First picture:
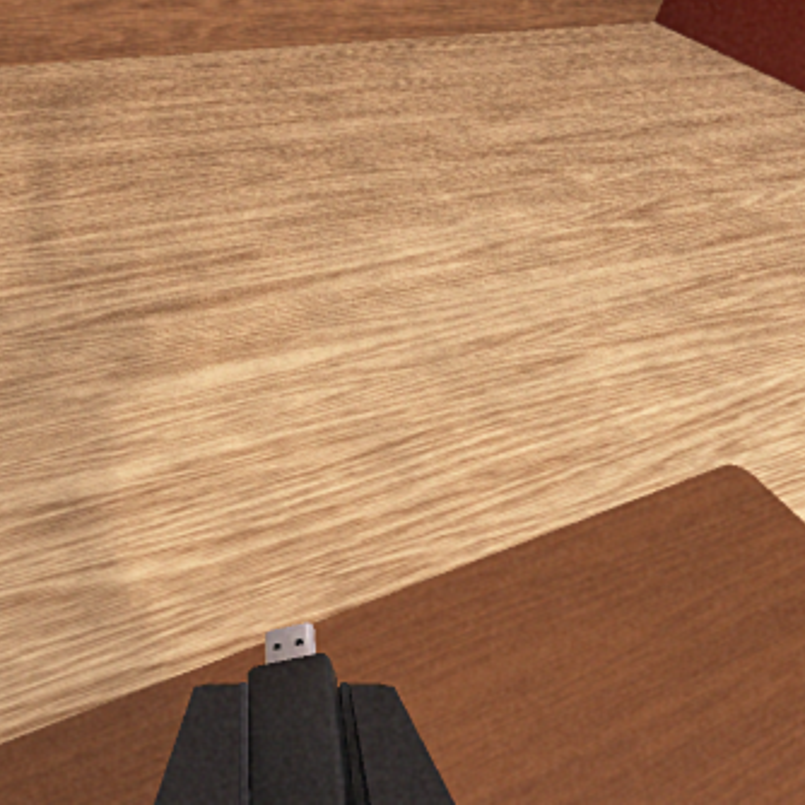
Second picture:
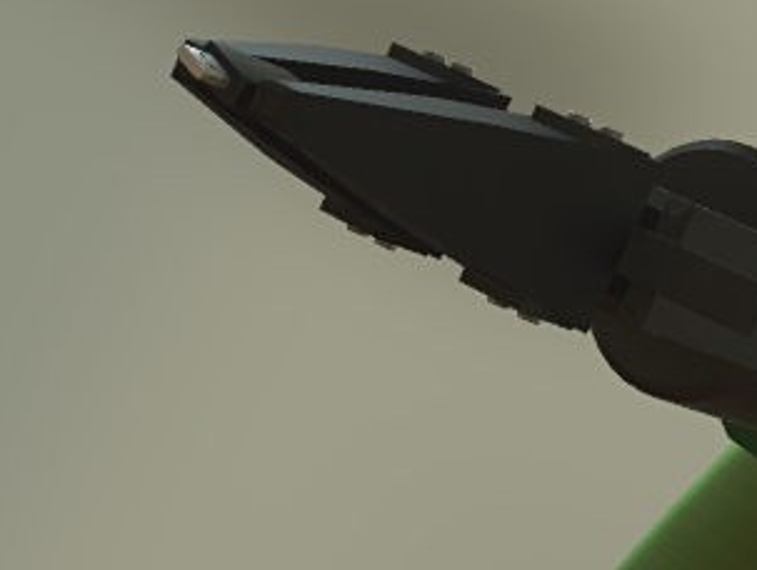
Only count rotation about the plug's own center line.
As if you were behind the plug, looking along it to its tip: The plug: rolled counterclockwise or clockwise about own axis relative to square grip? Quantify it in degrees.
18° counterclockwise
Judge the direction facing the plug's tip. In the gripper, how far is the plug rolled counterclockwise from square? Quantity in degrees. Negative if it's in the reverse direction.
-18
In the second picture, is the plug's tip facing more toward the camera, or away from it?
toward
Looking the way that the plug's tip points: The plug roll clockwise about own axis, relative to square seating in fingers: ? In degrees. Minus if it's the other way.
-18
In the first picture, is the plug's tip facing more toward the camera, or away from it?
away
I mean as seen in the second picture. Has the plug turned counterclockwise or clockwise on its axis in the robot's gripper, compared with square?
clockwise
